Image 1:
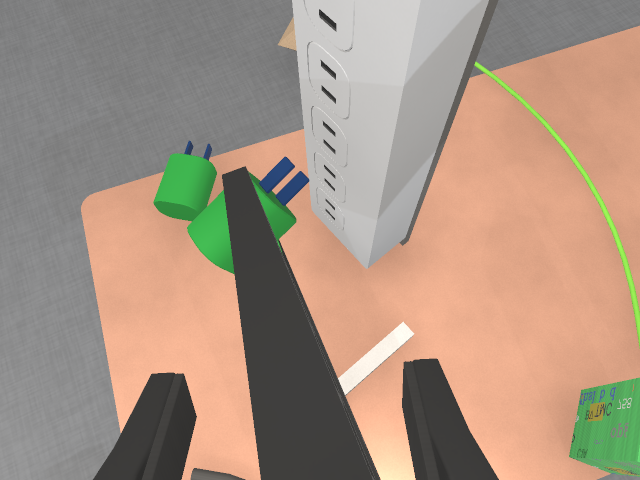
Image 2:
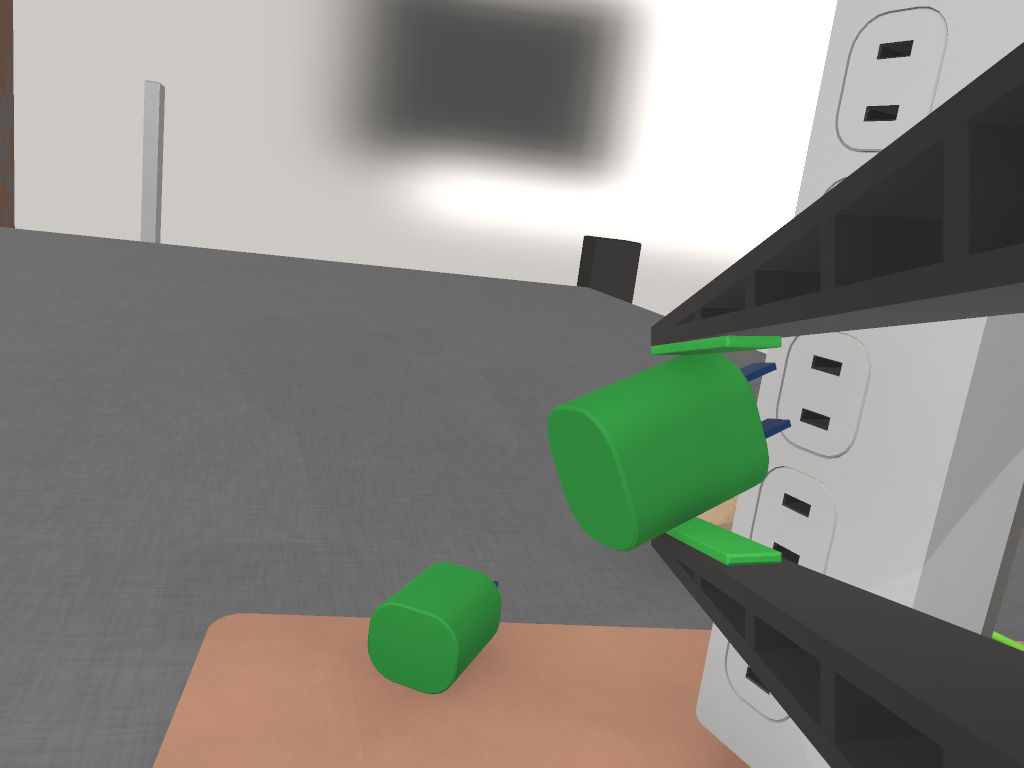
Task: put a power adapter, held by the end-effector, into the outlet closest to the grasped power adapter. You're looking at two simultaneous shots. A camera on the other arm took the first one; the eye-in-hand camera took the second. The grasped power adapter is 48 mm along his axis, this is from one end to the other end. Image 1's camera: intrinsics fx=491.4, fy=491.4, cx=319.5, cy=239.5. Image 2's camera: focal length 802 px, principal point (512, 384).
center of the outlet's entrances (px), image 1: (329, 137)
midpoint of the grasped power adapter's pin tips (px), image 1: (298, 168)
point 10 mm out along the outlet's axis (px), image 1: (310, 151)
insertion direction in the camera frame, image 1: [0.77, -0.60, 0.23]
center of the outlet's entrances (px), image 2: (820, 392)
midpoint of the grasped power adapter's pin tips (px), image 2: (773, 393)
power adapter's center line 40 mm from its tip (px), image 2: (623, 462)
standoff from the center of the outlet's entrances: 19.1 mm
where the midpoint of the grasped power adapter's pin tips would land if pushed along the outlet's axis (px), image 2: (833, 393)
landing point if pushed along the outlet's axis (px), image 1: (334, 142)
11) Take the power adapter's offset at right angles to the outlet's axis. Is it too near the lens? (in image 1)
Yes
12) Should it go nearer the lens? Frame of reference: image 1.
No
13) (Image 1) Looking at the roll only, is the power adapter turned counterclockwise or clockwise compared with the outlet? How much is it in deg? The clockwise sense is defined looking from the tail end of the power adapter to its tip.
counterclockwise, 14 degrees
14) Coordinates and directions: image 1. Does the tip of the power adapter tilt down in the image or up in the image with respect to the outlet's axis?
up
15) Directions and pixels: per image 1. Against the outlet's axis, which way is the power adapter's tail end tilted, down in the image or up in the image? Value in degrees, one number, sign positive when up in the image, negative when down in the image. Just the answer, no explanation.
-9
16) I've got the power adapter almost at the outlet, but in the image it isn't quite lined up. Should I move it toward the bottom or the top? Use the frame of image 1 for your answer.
top
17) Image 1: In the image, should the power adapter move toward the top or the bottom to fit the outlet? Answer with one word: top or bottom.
top
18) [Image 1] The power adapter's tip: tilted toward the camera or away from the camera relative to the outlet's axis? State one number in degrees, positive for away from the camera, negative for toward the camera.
-18
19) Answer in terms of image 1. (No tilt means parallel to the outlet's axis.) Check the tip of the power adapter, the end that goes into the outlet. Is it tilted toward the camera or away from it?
Toward the camera
